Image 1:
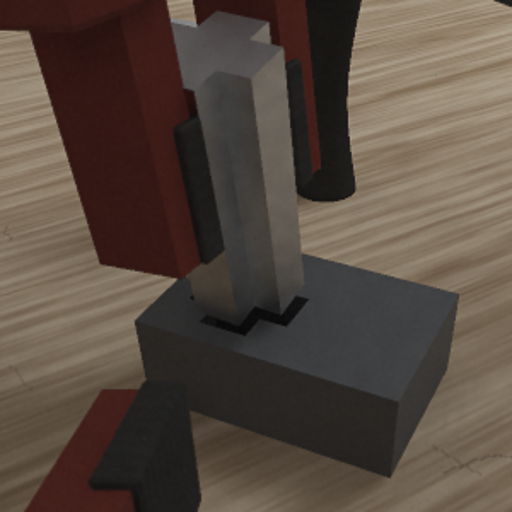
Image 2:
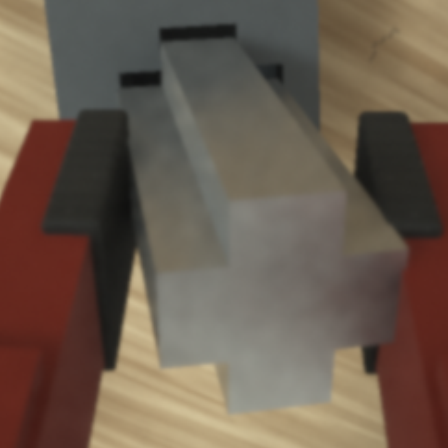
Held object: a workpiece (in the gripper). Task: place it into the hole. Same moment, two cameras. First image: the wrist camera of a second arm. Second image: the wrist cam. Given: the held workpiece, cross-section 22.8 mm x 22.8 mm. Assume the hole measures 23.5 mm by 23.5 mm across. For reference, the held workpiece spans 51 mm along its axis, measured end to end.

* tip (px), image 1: (246, 283)
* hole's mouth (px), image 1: (249, 298)
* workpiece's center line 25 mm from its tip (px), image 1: (229, 185)
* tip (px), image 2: (198, 117)
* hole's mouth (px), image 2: (202, 103)
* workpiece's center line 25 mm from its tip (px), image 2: (231, 190)
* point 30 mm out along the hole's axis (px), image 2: (200, 196)
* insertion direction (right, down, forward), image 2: [0.03, -0.40, 0.92]
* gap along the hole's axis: 3.3 mm
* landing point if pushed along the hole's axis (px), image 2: (199, 109)
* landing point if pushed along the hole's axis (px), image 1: (247, 296)

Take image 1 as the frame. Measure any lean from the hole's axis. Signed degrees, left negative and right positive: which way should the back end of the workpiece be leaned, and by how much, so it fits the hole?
+4.2°

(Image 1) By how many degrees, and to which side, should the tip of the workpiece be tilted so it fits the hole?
4.2° to the left

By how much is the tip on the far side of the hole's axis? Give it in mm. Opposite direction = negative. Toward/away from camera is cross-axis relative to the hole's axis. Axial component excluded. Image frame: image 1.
0.9

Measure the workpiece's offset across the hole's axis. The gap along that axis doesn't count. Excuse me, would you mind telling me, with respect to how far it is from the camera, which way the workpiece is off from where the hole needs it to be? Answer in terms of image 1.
Too far from the camera

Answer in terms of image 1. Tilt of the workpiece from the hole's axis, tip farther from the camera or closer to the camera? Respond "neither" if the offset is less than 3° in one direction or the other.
farther

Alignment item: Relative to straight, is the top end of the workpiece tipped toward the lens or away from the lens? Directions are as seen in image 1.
The top end is tipped 8.6° toward the lens.

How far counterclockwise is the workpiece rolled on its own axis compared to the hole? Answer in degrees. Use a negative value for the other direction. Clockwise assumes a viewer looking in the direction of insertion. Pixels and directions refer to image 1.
-3.0

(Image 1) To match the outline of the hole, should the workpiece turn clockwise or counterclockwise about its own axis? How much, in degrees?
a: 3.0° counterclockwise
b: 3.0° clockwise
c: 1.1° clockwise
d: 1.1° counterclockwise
a

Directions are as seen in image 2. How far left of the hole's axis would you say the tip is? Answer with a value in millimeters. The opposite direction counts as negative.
0.5
